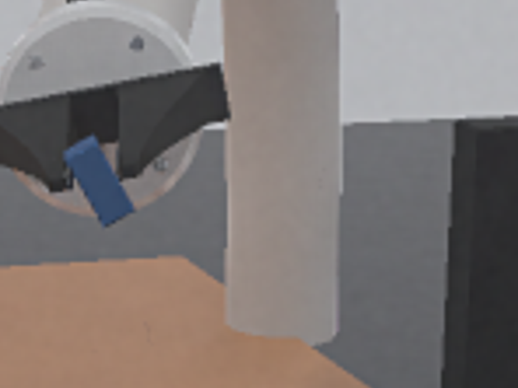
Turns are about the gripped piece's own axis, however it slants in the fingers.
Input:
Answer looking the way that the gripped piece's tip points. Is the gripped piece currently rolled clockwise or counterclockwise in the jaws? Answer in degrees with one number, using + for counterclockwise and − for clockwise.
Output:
-19.1

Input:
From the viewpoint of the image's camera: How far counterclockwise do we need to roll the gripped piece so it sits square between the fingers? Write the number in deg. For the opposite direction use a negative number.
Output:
-19.1

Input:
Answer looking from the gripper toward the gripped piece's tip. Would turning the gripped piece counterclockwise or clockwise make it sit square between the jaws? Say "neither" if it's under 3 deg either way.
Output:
Counterclockwise
